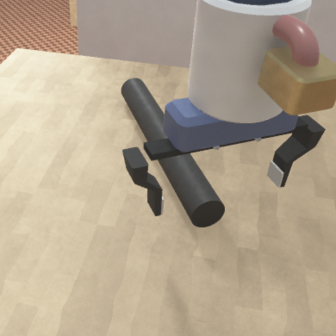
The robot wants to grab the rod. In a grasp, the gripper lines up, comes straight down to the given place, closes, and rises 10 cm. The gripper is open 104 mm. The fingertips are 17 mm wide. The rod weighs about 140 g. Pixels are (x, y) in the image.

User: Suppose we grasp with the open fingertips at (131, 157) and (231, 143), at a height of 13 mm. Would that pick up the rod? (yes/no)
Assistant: yes
